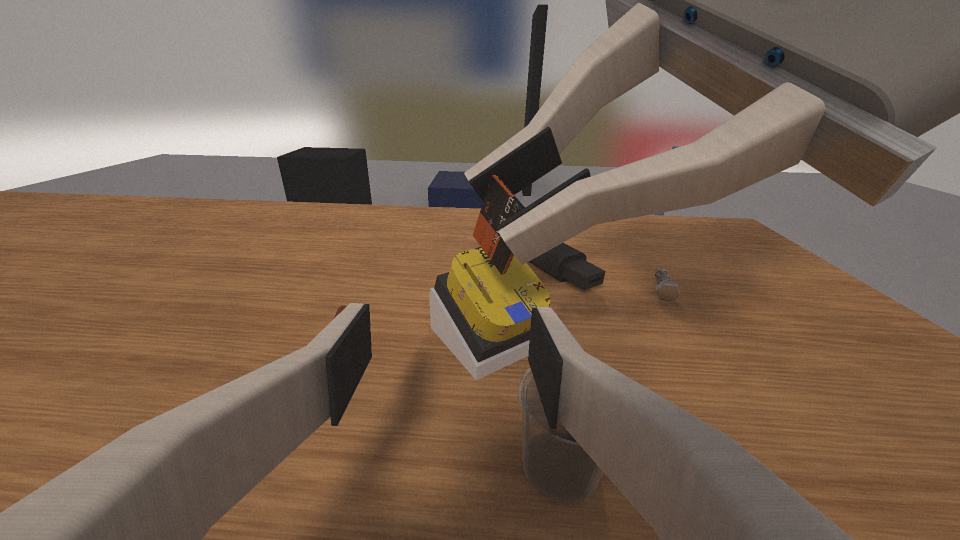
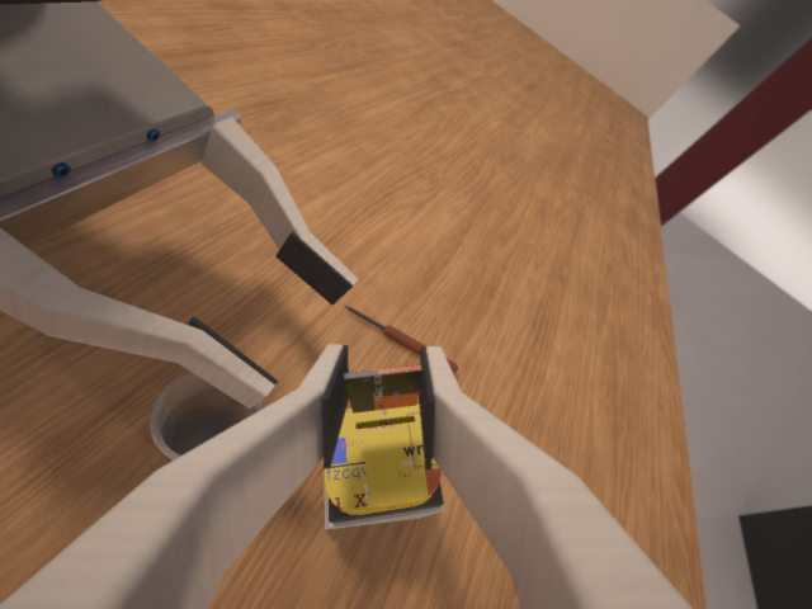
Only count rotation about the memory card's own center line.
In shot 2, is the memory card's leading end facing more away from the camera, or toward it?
away
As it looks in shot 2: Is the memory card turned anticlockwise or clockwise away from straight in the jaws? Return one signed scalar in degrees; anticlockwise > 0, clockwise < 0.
8
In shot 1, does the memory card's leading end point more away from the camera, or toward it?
away
